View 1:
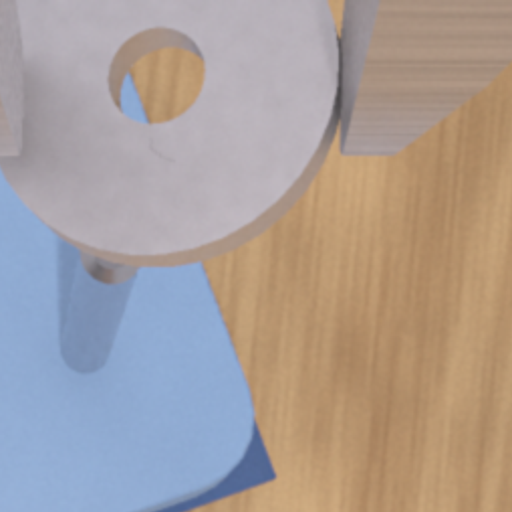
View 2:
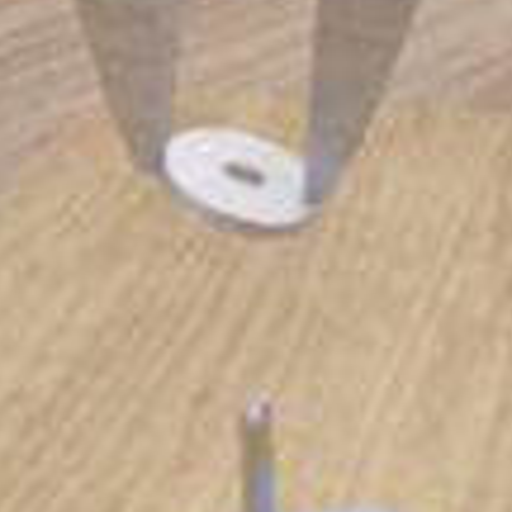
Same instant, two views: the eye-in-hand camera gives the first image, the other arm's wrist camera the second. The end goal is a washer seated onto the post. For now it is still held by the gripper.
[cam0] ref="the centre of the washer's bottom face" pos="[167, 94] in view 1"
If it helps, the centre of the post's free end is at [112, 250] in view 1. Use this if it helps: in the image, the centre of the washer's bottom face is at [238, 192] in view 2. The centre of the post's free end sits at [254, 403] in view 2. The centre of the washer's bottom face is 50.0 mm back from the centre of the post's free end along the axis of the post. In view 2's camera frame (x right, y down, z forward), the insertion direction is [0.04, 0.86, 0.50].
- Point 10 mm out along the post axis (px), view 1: [118, 225]
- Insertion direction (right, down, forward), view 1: [-0.13, 0.10, 0.99]
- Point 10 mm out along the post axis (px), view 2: [252, 363]
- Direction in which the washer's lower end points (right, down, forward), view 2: [-0.29, 0.79, 0.54]
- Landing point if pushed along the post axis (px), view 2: [249, 402]
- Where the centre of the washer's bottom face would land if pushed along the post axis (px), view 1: [121, 251]
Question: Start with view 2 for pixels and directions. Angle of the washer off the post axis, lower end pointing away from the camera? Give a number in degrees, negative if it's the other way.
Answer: 5
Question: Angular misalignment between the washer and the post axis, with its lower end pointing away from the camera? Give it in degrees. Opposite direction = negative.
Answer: 5
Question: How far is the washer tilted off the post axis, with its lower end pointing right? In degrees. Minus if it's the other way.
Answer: -19
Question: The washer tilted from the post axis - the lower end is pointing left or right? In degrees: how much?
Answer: Left, 19 degrees
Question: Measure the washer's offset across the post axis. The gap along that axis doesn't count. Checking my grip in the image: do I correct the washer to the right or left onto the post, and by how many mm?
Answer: Right, 1.0 mm
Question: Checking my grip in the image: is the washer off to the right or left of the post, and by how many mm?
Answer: Left, 1.0 mm
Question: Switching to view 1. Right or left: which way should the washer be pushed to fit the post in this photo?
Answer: It should be pushed to the left.
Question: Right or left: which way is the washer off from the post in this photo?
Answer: It's off to the right.
